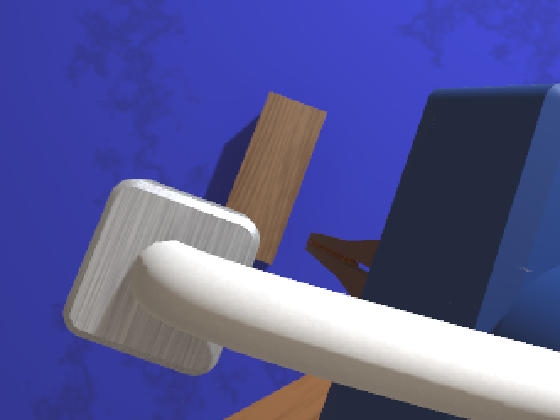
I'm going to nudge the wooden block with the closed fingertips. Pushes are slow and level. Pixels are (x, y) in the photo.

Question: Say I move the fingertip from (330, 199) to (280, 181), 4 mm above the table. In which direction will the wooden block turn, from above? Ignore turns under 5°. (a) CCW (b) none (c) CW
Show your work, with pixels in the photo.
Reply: In the photo, it goes mostly left.
The center of mass is at (272, 177).
The push's line passes through the center of mass.
Pushing left, through the center of mass, slides it with almost no turn.
Answer: b
